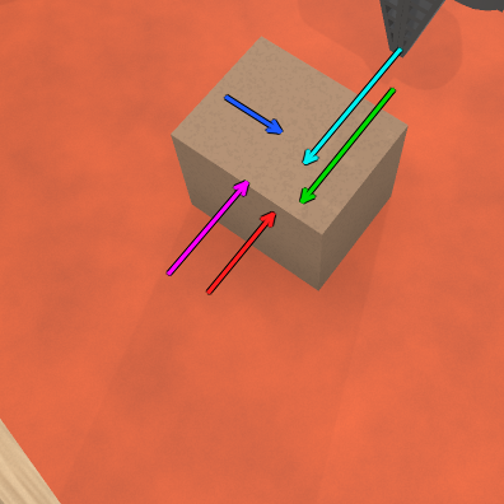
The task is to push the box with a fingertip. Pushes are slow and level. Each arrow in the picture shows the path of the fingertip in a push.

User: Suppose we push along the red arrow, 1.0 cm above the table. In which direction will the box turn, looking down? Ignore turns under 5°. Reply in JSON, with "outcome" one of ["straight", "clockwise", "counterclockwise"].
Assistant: {"outcome": "straight"}
